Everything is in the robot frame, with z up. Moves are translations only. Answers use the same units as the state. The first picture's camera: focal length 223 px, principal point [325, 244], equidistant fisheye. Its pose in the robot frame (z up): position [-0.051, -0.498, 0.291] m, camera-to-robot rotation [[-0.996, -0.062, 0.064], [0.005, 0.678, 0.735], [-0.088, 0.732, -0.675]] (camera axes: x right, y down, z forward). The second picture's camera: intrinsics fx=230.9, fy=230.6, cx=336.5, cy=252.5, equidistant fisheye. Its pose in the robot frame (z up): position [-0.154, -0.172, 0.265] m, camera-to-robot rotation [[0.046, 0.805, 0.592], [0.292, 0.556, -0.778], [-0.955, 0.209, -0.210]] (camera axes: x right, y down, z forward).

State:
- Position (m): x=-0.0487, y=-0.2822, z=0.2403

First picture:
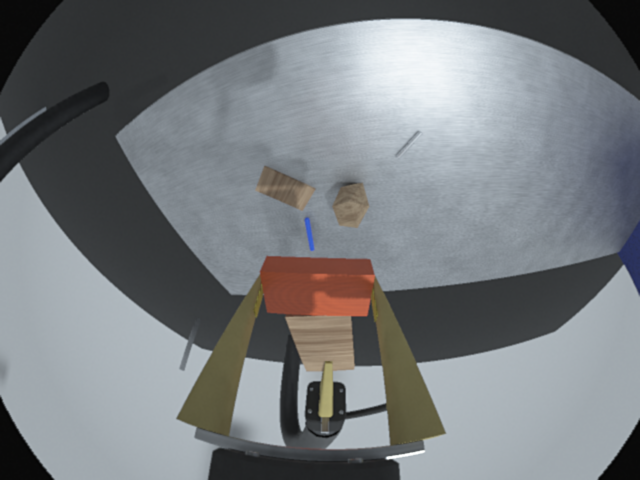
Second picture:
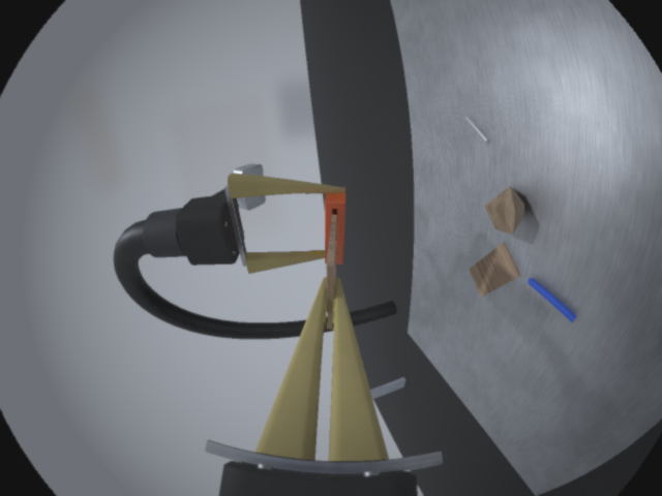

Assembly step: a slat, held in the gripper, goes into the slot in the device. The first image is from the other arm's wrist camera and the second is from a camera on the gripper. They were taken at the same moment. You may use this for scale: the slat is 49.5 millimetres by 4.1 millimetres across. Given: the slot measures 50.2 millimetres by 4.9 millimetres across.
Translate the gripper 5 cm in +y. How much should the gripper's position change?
x=0.0000, y=0.0500, z=0.0000
